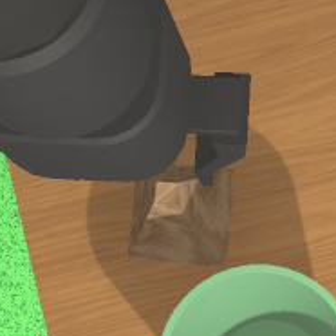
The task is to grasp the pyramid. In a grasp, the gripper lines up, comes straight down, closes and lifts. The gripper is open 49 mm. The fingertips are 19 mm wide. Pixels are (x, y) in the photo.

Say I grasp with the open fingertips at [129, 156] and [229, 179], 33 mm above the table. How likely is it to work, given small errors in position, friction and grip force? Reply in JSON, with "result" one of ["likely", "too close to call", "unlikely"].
{"result": "too close to call"}
